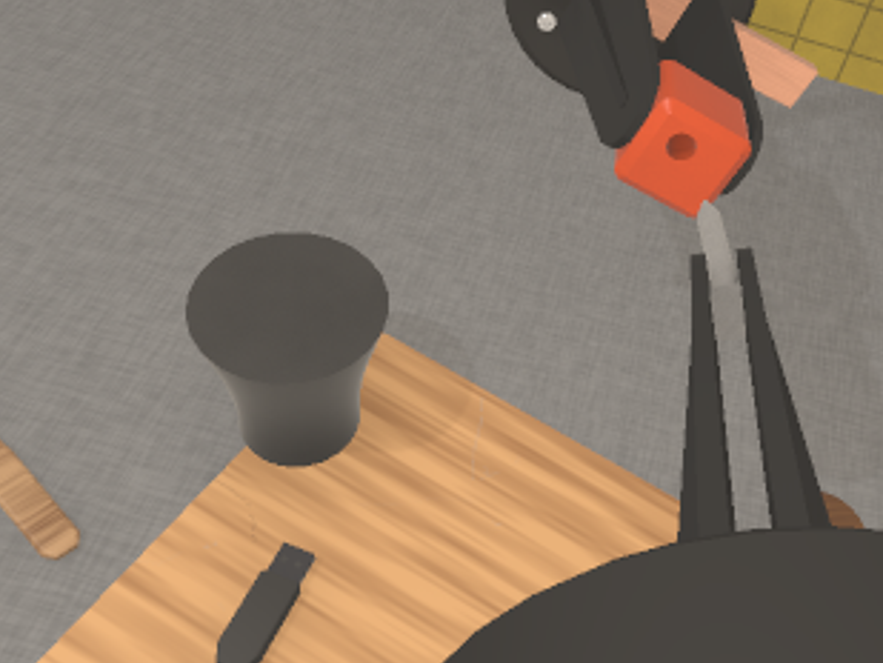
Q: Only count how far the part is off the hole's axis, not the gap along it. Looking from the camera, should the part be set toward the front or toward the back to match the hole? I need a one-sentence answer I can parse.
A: It should be set toward the back.
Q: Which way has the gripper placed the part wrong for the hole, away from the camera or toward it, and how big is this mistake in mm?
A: Toward the camera, 1.1 mm.
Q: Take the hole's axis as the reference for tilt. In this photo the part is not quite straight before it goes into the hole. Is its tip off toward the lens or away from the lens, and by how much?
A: Away from the lens, 4°
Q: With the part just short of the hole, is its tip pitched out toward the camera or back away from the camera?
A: Back away from the camera
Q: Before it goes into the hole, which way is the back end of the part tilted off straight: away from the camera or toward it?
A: The back end is tilted 4° toward the camera.
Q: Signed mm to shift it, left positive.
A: 3.6 mm
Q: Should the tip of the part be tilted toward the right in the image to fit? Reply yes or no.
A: yes
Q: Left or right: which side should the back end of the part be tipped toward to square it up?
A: Left
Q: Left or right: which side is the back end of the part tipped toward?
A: Right
